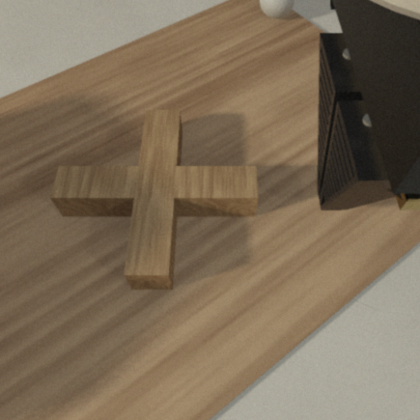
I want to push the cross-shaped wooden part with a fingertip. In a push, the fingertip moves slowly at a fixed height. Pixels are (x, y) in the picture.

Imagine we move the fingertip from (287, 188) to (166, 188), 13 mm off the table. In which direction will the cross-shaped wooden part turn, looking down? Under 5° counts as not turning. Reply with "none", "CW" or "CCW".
none
